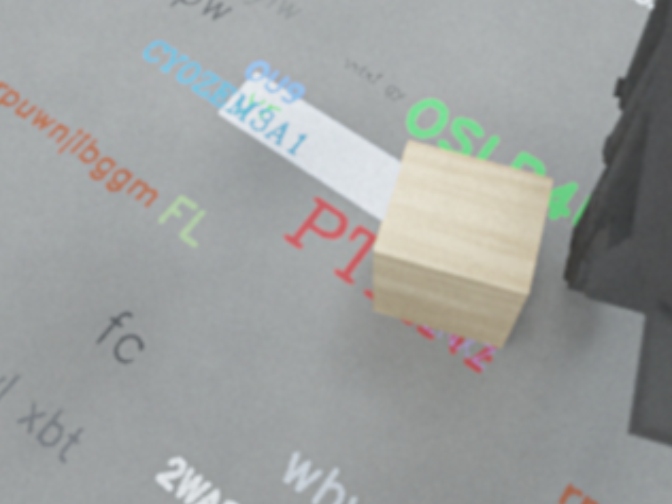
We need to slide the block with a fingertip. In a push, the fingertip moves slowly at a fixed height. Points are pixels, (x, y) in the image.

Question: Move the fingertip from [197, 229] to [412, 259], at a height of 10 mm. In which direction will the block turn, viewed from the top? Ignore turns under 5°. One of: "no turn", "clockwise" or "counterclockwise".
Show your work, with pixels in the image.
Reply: In the image, it goes mostly right.
The center of mass is at [457, 249]. Projected to the push's height, it's at [453, 265].
The push's line passes through the center of mass.
Pushing right, through the center of mass, slides it with almost no turn.
Answer: no turn
